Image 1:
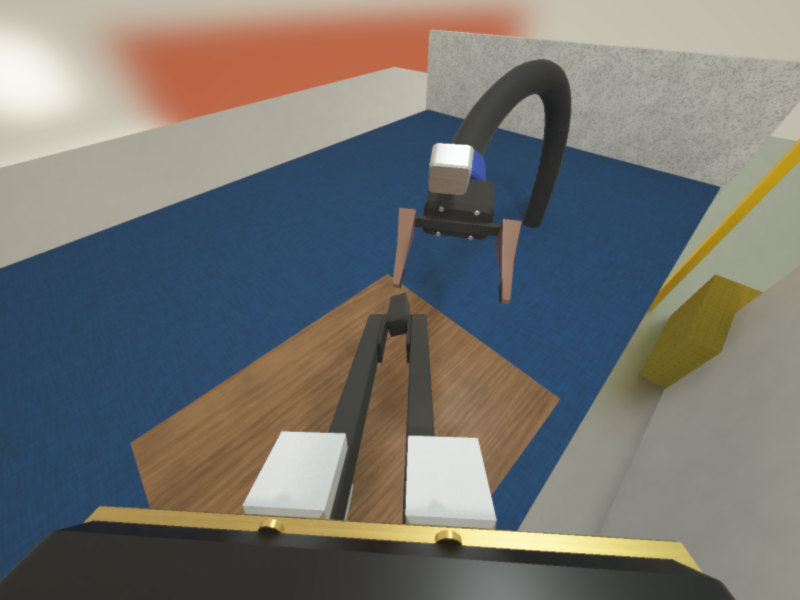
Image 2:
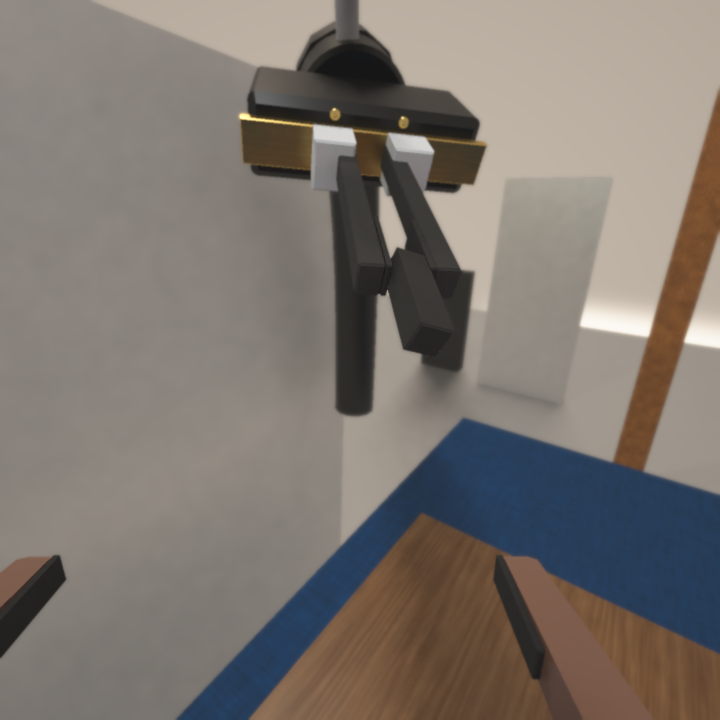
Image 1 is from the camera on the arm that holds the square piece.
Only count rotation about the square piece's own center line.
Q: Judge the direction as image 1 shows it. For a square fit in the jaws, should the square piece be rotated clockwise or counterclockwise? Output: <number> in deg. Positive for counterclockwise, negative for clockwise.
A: -15

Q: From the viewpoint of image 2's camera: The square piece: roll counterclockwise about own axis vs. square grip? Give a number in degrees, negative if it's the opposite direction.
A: -15

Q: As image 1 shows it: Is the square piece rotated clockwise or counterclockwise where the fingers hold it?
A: counterclockwise
